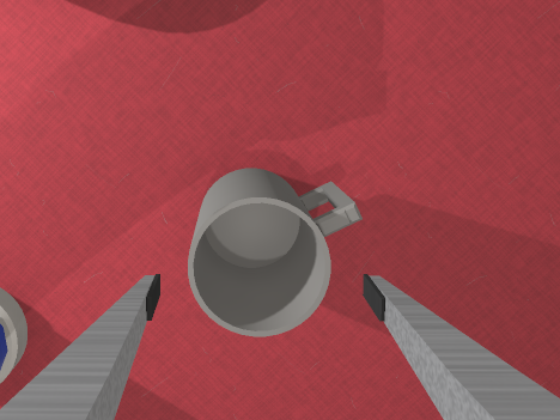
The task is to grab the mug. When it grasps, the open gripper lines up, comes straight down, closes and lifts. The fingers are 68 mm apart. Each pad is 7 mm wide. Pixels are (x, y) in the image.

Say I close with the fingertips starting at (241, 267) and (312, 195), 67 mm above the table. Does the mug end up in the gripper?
Yes.
